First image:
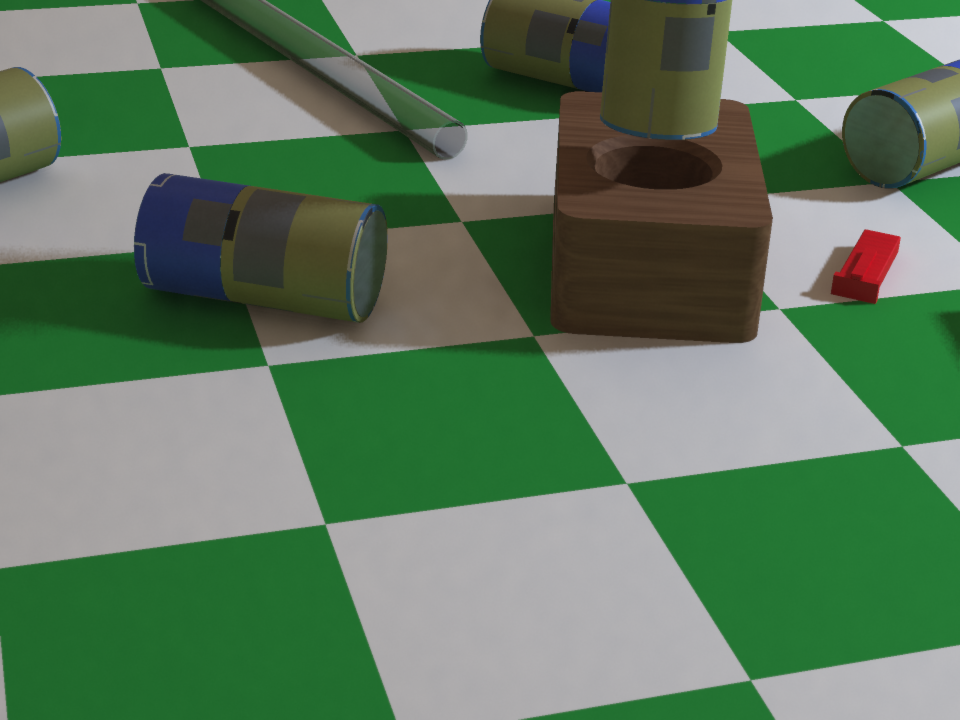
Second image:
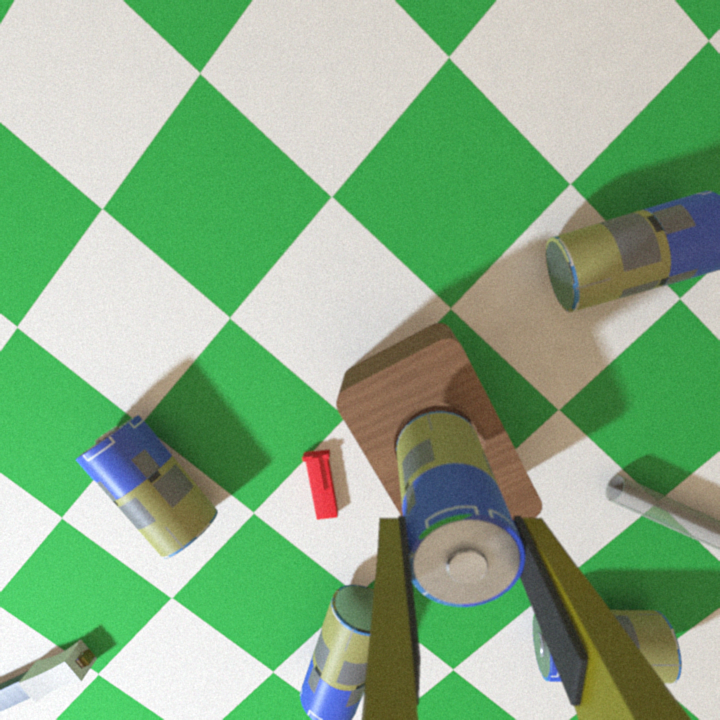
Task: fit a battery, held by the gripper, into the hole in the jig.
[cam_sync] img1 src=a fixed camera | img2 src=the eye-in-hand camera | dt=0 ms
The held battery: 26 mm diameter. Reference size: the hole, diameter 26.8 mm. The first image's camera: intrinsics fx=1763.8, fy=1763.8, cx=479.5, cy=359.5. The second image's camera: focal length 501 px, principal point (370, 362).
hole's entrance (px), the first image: (654, 161)
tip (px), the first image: (658, 123)
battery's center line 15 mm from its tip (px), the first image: (665, 57)
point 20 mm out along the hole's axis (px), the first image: (662, 77)
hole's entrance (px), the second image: (439, 444)
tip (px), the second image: (437, 448)
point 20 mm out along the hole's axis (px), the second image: (446, 472)
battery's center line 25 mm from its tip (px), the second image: (449, 495)
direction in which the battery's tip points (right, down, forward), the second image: [0.00, -0.35, 0.94]
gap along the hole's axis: 10.9 mm
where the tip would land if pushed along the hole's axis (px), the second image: (434, 434)
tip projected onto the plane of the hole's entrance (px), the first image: (653, 168)
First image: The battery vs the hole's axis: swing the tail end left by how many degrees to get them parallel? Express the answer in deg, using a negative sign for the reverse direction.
1
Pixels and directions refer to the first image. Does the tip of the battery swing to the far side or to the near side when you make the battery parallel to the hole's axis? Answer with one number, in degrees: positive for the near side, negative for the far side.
-6
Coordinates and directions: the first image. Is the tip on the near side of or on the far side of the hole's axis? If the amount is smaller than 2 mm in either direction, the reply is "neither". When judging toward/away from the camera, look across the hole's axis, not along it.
near side
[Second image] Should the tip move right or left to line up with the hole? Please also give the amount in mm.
0.8 mm right
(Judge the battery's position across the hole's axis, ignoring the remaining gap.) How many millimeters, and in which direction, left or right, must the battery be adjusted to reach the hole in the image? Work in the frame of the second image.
0.8 mm, right
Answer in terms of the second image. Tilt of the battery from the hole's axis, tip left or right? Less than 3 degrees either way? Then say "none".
none
